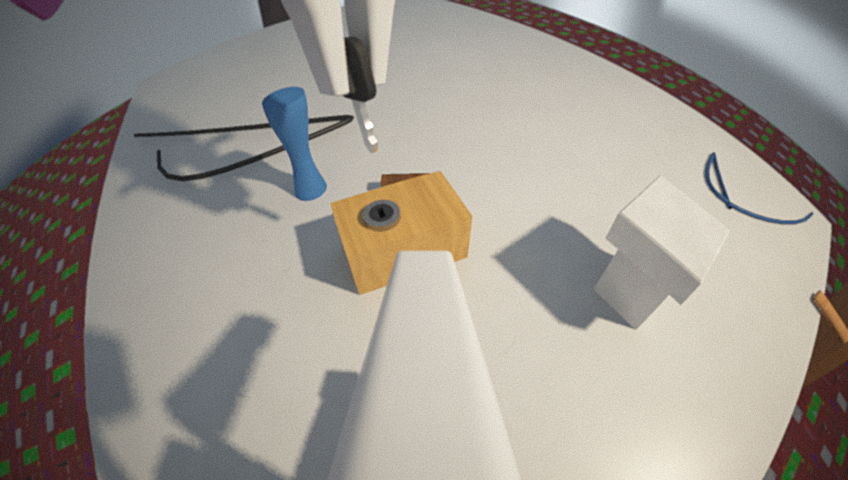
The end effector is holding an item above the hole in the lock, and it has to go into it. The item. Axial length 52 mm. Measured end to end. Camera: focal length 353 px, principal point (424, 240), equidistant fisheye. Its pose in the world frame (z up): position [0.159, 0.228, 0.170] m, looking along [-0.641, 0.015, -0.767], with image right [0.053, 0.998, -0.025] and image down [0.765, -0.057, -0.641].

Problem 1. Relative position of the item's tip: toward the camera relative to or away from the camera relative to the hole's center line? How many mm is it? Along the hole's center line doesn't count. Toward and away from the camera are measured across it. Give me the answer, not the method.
away, 0.1 mm
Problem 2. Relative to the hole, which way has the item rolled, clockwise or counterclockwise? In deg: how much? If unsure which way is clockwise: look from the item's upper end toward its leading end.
counterclockwise, 20°
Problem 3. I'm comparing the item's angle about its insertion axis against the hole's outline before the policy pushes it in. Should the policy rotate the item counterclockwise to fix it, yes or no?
No.
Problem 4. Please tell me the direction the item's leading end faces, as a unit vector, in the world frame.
[0.12, 0.14, -0.98]
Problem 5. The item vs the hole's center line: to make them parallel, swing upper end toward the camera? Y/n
yes
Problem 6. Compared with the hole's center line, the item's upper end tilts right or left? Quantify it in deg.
left, 7°
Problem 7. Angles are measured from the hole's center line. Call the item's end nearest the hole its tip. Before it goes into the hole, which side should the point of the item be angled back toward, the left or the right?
It should be angled back toward the left.
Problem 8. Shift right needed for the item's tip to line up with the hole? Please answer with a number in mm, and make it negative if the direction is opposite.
-0.7
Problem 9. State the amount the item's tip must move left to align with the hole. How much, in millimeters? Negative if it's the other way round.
0.7
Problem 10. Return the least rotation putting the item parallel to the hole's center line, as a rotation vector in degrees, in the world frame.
[-8, 7, 0]
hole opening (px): (381, 212)
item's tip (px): (373, 151)
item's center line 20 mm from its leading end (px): (361, 111)
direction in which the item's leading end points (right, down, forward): [0.17, 0.71, 0.68]
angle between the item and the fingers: 9°
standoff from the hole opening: 38.5 mm
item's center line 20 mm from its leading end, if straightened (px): (368, 112)
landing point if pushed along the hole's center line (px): (382, 212)
